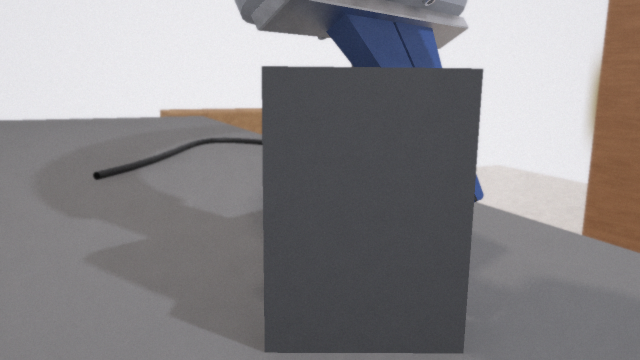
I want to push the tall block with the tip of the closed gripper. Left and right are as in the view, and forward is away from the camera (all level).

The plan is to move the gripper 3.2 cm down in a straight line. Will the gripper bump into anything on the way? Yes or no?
Yes
